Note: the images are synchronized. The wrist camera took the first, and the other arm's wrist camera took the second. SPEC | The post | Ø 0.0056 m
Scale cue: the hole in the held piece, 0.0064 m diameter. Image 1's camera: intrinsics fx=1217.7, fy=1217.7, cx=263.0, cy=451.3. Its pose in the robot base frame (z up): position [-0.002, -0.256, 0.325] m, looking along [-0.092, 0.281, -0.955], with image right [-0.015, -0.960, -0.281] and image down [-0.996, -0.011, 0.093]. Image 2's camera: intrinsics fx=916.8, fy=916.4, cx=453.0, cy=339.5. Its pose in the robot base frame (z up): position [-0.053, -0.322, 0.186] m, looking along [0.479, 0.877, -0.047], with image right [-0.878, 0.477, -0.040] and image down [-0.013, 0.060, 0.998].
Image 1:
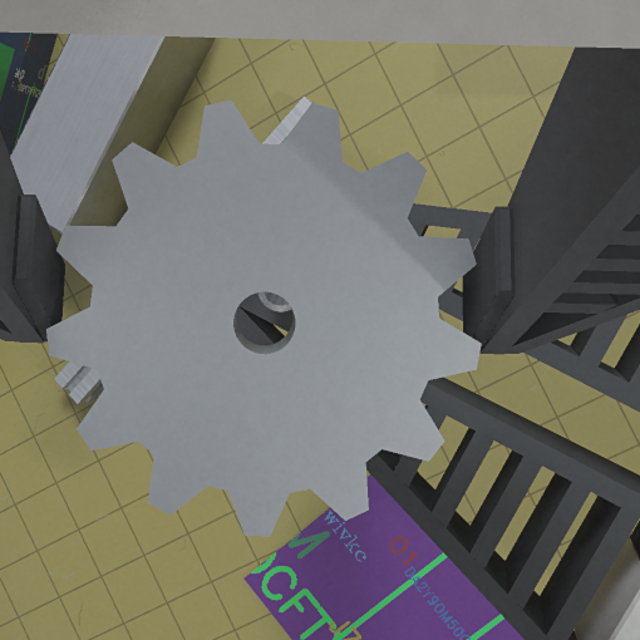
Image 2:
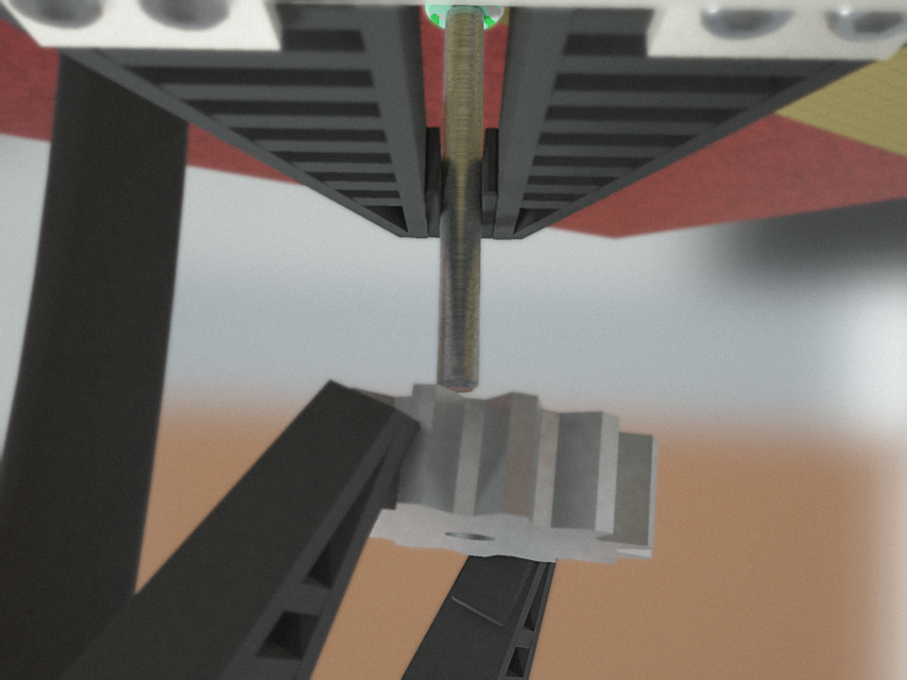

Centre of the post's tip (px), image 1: (280, 288)
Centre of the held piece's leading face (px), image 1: (264, 317)
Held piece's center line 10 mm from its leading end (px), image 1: (264, 321)
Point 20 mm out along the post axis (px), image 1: (263, 304)
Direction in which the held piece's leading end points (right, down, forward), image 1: [0.00, -0.16, 0.99]
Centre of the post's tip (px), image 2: (457, 390)
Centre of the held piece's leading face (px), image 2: (480, 435)
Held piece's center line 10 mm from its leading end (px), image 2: (472, 513)
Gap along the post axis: 0.6 cm
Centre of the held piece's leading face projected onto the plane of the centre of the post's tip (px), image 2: (481, 390)
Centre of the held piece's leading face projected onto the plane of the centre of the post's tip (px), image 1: (269, 311)
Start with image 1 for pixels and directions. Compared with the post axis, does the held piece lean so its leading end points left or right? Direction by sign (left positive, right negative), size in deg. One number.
6
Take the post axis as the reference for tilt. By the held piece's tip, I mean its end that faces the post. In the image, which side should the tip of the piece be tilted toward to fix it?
Right
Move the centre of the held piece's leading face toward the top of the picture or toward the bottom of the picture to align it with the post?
Up
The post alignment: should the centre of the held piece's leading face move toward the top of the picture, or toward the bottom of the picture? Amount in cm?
0.3 cm up
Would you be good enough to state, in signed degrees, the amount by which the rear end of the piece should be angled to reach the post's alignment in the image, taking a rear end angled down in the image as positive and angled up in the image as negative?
+3°
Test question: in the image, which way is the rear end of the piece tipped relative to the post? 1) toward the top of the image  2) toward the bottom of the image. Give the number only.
1
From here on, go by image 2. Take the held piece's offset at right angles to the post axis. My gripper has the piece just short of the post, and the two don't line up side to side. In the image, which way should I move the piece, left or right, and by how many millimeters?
Left, 3 mm
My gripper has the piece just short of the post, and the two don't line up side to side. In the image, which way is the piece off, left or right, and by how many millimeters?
Right, 3 mm
